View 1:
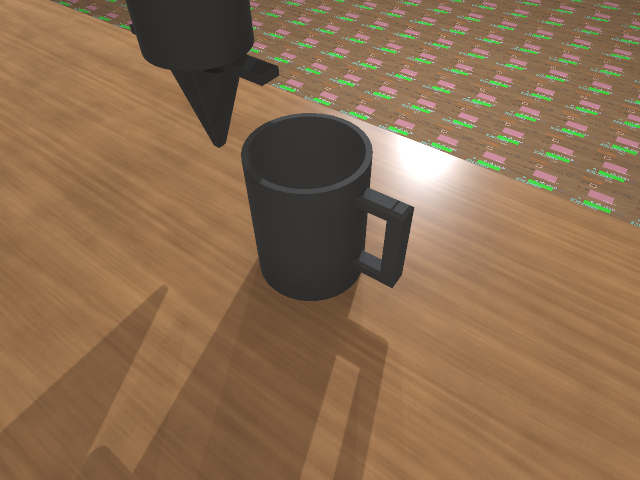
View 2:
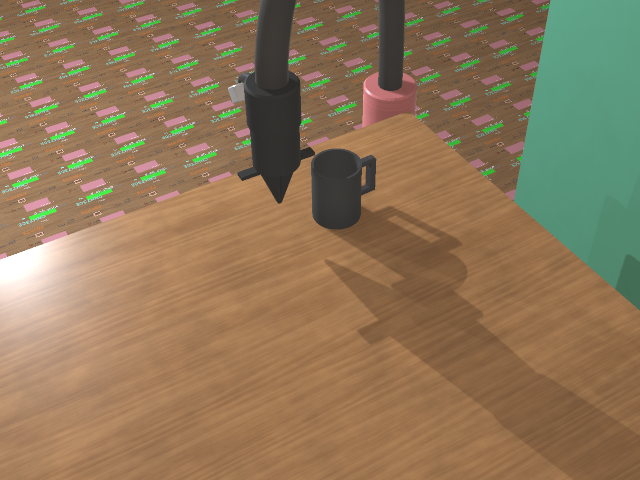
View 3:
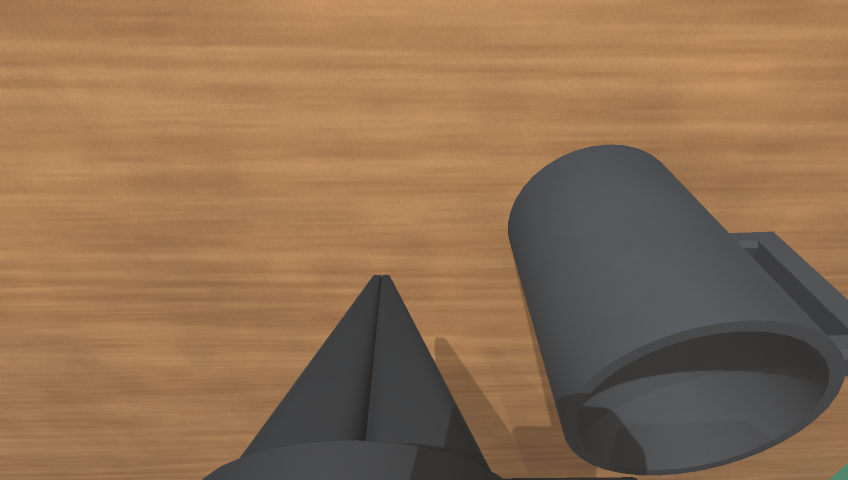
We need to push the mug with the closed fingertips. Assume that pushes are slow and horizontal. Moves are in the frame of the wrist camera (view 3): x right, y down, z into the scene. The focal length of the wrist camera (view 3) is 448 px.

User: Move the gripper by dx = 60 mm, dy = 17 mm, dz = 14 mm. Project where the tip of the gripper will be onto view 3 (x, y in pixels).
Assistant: (557, 326)

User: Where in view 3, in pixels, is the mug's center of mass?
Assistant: (642, 282)

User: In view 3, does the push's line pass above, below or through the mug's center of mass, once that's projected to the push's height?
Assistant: Below it

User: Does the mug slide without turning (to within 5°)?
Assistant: No.
